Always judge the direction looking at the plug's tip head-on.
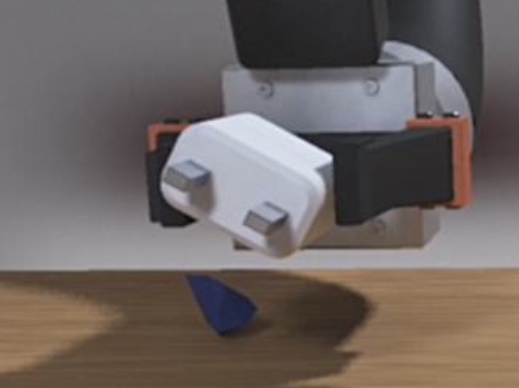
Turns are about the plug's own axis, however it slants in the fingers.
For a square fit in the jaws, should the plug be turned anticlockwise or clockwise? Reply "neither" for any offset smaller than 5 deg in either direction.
Anticlockwise
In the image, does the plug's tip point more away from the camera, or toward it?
Toward
